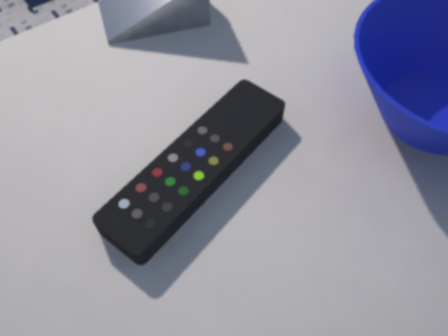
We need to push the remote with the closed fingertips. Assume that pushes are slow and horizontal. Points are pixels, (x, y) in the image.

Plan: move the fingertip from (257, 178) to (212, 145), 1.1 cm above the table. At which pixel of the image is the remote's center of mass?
(197, 163)

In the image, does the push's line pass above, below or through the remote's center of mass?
Above it

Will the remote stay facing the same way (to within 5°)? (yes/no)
no
